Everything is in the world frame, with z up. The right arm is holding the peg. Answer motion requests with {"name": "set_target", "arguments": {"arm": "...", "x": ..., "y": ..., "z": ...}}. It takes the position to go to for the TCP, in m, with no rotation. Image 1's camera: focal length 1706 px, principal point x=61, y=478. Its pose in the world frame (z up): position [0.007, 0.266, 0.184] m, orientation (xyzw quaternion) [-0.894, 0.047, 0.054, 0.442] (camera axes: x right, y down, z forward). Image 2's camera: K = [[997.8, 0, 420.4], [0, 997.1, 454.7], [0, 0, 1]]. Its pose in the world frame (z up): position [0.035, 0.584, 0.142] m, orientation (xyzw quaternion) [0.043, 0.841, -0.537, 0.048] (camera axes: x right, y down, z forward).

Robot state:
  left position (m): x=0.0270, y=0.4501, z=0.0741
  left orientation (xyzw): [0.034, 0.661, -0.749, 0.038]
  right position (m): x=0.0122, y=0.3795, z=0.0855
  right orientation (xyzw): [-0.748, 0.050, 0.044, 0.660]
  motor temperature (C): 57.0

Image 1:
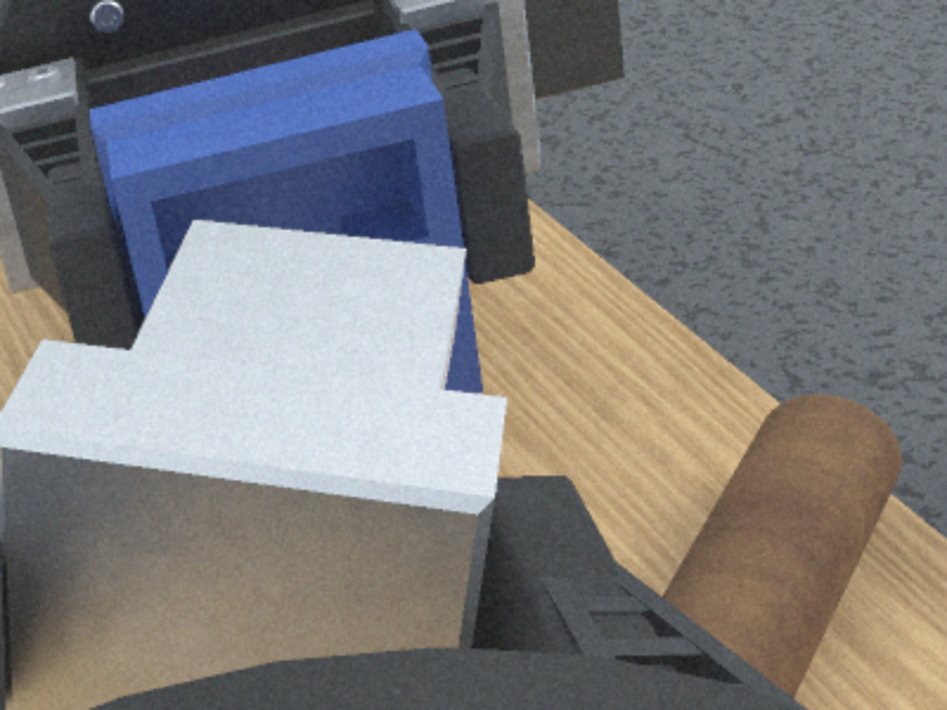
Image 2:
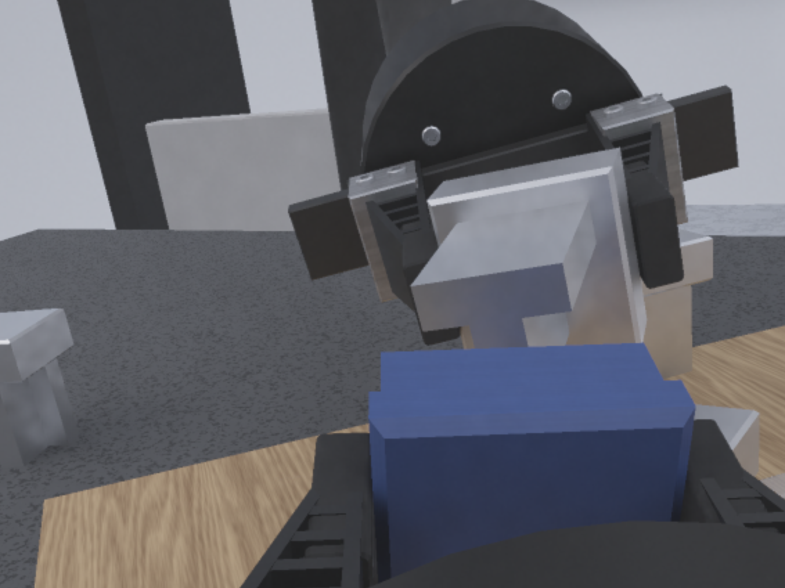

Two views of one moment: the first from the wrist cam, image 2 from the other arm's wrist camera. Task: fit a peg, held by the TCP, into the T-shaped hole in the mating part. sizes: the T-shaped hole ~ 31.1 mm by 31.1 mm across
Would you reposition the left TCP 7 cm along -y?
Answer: {"name": "set_target", "arguments": {"arm": "left", "x": 0.0270, "y": 0.3801, "z": 0.0741}}
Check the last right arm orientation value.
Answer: [-0.748, 0.050, 0.044, 0.660]
